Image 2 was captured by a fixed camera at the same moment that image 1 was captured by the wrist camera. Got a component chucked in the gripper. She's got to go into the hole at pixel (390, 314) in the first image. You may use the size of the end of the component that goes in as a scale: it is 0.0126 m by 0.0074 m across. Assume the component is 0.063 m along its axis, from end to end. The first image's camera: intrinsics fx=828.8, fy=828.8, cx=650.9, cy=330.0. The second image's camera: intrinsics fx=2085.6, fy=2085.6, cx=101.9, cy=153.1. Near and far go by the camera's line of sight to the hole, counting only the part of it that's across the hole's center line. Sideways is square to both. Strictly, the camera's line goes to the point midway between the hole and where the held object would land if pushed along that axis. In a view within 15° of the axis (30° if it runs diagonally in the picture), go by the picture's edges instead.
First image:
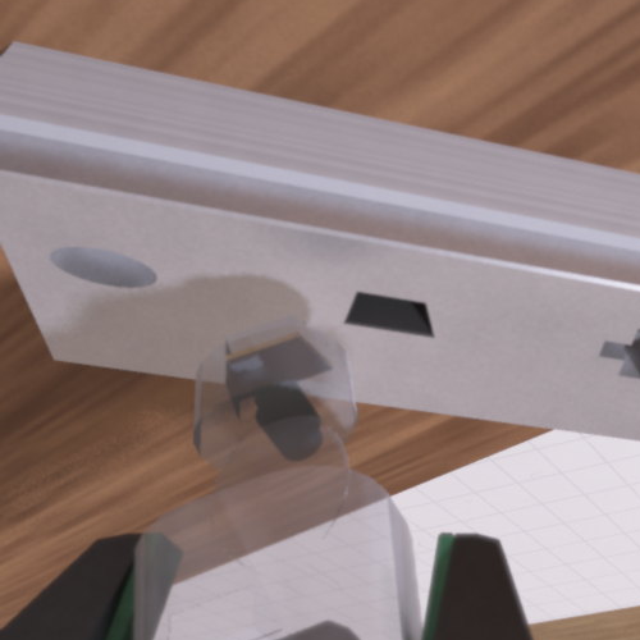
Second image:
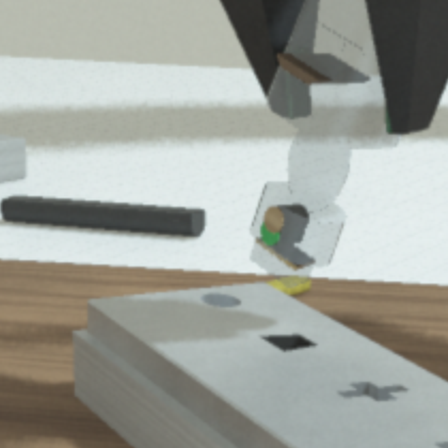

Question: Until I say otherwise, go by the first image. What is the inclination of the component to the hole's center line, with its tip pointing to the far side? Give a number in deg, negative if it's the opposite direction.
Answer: 15.6
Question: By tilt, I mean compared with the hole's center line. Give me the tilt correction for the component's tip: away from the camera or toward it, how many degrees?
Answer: Toward the camera, 15.6°
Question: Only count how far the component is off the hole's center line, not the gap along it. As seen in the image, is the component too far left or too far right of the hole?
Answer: Too far left
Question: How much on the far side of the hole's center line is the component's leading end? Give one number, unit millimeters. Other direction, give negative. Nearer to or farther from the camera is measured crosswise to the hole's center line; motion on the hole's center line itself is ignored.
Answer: -1.4
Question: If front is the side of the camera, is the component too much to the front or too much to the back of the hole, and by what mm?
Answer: Too much to the front, 1.4 mm.
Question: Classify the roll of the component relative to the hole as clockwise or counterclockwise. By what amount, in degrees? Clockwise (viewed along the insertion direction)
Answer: 22.2 degrees counterclockwise
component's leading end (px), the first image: (273, 342)
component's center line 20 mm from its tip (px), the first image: (279, 450)
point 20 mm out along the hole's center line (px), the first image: (363, 426)
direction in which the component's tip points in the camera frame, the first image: [-0.35, -0.64, 0.68]
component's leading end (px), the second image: (281, 272)
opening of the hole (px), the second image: (289, 341)
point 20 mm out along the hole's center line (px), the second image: (288, 243)
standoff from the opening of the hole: 11.0 mm
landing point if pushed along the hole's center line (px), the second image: (281, 324)
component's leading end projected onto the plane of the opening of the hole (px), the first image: (294, 282)
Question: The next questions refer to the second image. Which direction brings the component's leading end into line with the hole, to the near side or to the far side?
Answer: near side
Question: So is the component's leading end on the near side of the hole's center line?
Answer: no
